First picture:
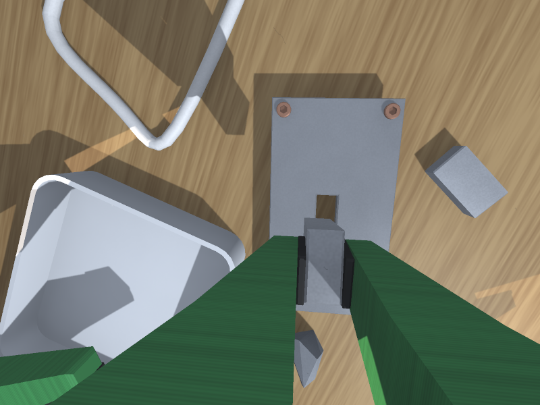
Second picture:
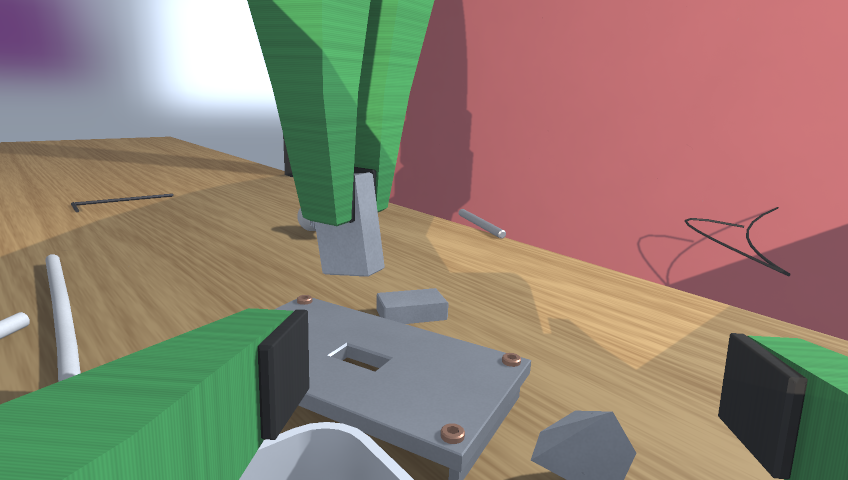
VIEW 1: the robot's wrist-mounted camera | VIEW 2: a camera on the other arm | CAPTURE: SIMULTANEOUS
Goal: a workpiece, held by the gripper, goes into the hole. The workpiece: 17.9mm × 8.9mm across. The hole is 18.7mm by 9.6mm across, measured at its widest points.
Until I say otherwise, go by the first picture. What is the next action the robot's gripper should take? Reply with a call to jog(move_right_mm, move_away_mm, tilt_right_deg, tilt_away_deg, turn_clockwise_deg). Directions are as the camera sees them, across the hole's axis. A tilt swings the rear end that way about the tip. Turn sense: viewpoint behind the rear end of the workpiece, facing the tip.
jog(6.9, -0.1, -3, 9, 0)
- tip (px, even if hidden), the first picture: [315, 243]
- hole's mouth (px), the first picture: [326, 214]
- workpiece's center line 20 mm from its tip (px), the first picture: [320, 257]
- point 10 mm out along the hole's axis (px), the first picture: [328, 220]
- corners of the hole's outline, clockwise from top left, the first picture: [316, 195], [337, 195], [335, 234], [314, 233]
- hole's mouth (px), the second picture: [360, 356]
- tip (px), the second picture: [353, 272]
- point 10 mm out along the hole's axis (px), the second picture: [360, 330]
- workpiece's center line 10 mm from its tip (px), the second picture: [349, 241]
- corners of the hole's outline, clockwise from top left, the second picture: [330, 354], [347, 343], [390, 357], [374, 370]
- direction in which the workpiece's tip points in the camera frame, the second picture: [0.11, 0.97, 0.20]
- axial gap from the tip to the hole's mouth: 33.7 mm
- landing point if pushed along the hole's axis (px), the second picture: [353, 366]
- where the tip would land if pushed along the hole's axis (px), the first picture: [312, 218]
